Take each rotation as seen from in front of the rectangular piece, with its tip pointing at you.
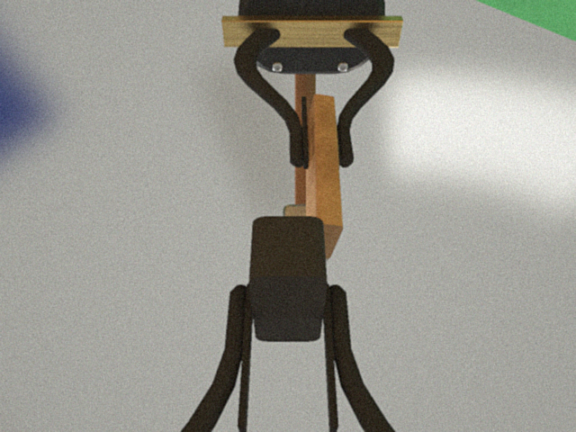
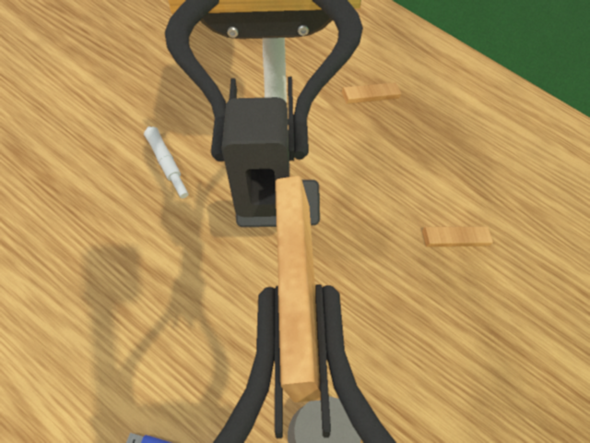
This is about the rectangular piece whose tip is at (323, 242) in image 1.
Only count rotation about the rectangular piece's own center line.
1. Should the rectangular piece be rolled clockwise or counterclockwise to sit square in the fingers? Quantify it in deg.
10° counterclockwise
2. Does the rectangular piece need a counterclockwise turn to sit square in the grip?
Yes
